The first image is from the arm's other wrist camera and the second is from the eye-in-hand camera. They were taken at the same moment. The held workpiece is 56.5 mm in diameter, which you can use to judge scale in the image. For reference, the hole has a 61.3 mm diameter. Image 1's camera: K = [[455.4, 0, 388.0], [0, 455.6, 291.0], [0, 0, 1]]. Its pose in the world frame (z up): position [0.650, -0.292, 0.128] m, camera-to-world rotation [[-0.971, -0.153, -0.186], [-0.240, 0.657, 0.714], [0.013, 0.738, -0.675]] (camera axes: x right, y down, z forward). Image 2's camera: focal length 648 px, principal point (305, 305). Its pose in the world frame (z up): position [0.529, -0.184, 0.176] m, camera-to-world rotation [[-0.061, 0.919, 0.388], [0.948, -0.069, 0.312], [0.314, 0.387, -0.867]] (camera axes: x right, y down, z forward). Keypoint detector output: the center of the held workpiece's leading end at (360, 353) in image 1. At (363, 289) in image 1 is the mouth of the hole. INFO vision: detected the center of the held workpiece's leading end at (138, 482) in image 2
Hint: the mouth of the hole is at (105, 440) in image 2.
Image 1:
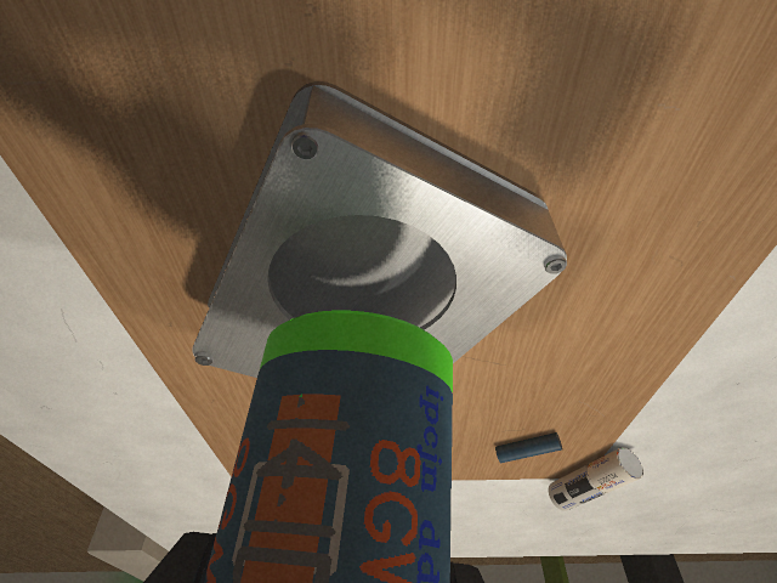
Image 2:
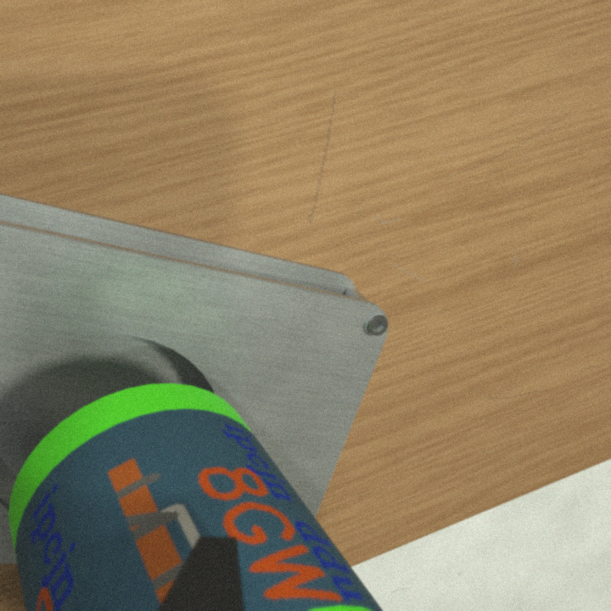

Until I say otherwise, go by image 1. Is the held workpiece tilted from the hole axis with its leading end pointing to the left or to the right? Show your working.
Leading end at (360, 353)
50 mm back along its center line: (336, 536)
If it were straight, that would be at (354, 531)
The difference has a component of 18.9 px to the left
At about 4.15 px/mm, that's 18.9 / 4.15 = 4.6 mm
Its back end leans asin(4.6 / 50) = 5° that way, so its leading end points to the right
Final answer: Right
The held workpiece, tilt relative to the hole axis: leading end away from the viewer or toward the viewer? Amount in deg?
Toward, 10°
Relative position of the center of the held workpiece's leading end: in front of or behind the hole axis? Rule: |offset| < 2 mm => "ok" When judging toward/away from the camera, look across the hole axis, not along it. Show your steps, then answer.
Image 1: leading end at (360, 353), hole at (363, 289)
Image 2: leading end at (138, 482), hole at (105, 440)
Let g be the gap along the axis, d the offset away from image 1's camera, and s the offset to the right in image 1
s ≈ 0.0 mm
In image 1 it looks 19.7 mm out along the axis: 0.74 g + 0.68 d = 19.7
In image 2 it looks 6.6 mm across the axis (right is positive): 0.99 d - 0.17 s = 6.6
Solving: g = 20.5 mm, d = 6.7 mm
Final answer: Behind
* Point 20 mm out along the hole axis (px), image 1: (361, 339)
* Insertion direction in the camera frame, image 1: [-0.01, -0.74, 0.67]
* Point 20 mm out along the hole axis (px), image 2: (109, 489)
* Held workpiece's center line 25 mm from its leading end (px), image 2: (172, 559)
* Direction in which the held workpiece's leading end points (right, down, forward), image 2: [-0.48, -0.42, 0.77]
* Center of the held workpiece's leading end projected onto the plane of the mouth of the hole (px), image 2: (131, 433)
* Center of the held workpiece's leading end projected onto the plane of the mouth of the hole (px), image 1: (362, 303)
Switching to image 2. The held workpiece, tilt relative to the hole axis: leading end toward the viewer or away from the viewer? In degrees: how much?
Toward, 4°
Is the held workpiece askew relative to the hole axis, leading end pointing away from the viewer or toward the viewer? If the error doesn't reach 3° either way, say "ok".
Toward
